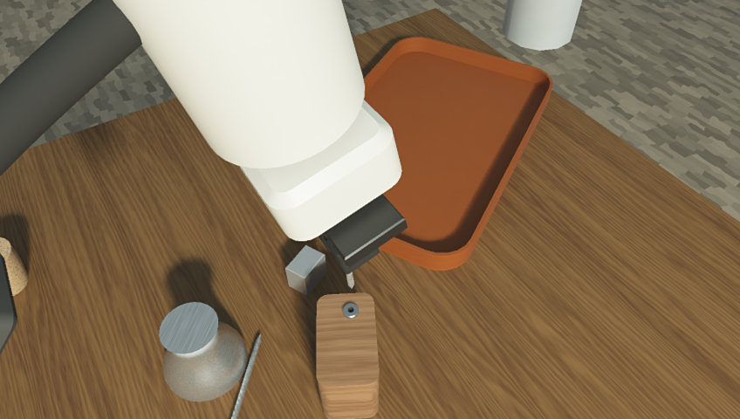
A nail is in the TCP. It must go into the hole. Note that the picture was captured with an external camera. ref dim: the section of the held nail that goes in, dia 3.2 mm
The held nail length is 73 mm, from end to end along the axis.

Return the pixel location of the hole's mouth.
[350, 309]
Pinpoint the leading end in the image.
[351, 287]
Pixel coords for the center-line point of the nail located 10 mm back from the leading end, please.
[350, 279]
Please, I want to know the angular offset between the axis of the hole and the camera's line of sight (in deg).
31
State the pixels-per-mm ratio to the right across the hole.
1.8
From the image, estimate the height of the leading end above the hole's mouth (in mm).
29
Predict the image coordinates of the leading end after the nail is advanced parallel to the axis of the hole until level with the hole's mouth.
[353, 316]
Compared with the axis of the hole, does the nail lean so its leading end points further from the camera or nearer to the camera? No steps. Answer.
Further
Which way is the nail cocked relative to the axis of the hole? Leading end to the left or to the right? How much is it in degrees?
3° right
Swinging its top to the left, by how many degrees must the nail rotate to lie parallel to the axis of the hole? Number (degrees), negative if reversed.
-3
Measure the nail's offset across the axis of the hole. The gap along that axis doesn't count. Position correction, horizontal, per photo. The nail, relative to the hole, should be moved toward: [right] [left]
Left
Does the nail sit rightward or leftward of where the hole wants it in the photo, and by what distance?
Rightward, 1 mm
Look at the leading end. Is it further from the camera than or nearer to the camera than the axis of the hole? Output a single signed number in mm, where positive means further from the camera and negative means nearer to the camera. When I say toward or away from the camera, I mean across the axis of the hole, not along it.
-4
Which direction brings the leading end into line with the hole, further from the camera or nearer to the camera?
Further
